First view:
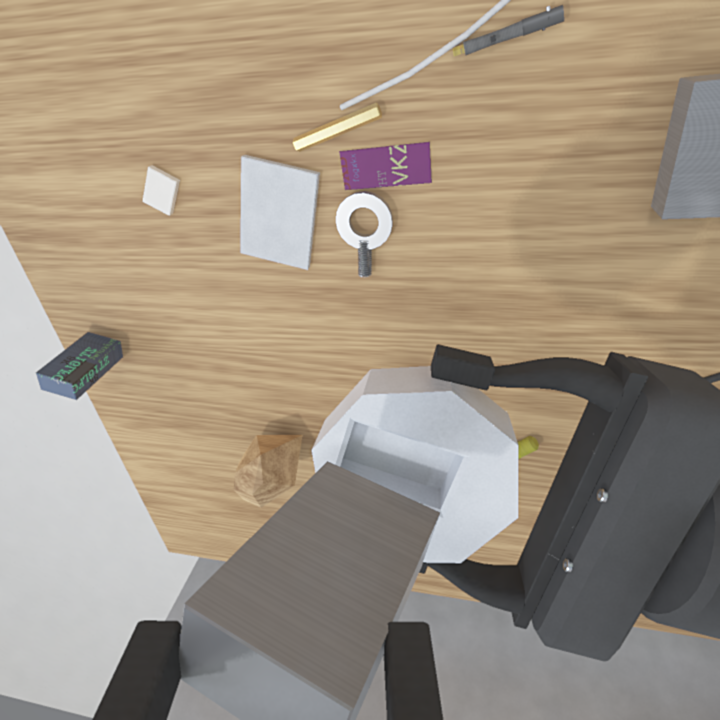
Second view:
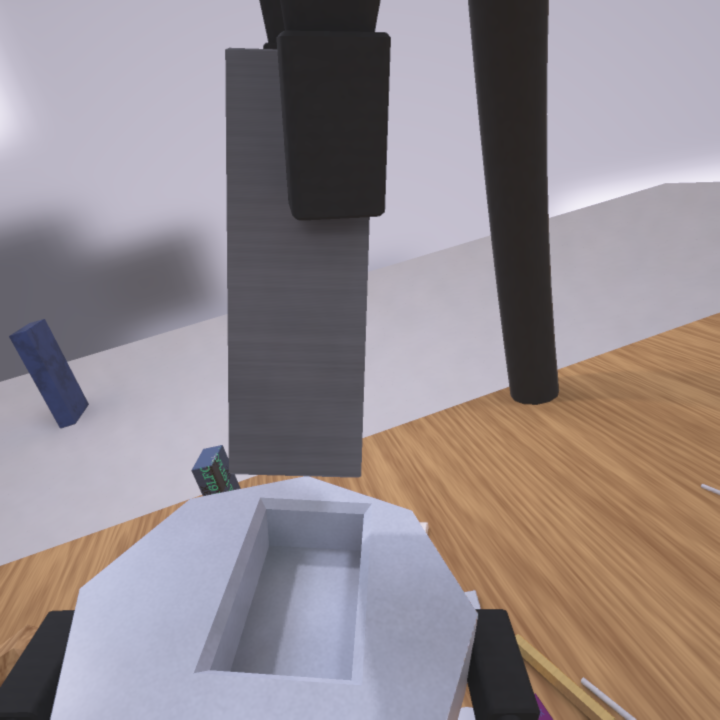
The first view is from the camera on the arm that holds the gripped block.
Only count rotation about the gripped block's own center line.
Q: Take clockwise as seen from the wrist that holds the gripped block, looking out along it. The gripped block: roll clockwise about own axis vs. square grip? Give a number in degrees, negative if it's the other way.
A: 13
